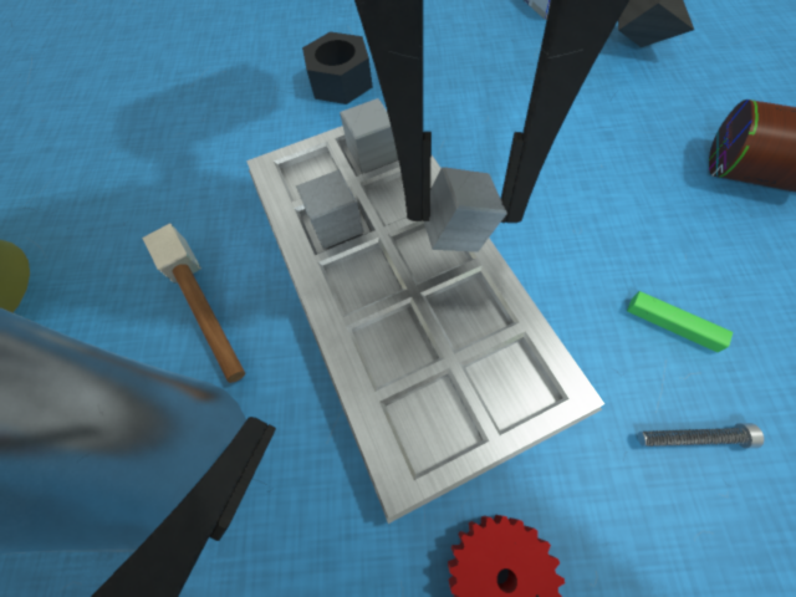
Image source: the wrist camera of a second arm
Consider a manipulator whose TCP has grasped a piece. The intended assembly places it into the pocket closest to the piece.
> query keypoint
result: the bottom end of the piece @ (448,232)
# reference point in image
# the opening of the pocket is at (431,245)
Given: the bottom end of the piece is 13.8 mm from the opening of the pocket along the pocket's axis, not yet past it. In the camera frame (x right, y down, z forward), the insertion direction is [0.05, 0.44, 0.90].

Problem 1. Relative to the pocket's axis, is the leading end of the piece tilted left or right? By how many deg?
21° left
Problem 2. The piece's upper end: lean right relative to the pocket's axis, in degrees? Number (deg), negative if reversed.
+21
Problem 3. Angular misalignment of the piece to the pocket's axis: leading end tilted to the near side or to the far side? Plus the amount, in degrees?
10° to the near side
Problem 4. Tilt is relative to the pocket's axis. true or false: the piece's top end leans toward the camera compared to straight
false
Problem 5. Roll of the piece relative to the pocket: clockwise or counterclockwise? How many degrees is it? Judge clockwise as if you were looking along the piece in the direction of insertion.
14° clockwise
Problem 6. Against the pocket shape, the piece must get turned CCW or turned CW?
CCW
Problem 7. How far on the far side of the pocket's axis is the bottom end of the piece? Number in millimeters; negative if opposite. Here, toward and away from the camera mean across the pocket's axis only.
-3.2
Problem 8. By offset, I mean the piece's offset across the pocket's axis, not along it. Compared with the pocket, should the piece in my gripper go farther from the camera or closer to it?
It should go farther from the camera.
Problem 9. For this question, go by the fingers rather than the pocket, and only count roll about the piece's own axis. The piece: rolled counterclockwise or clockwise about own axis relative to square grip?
Counterclockwise
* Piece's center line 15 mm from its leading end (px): (467,201)
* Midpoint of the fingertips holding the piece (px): (463,218)
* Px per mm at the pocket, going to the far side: 2.2
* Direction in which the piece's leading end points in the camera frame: [-0.33, 0.54, 0.78]
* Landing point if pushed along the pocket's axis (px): (446,253)
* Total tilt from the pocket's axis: 23°
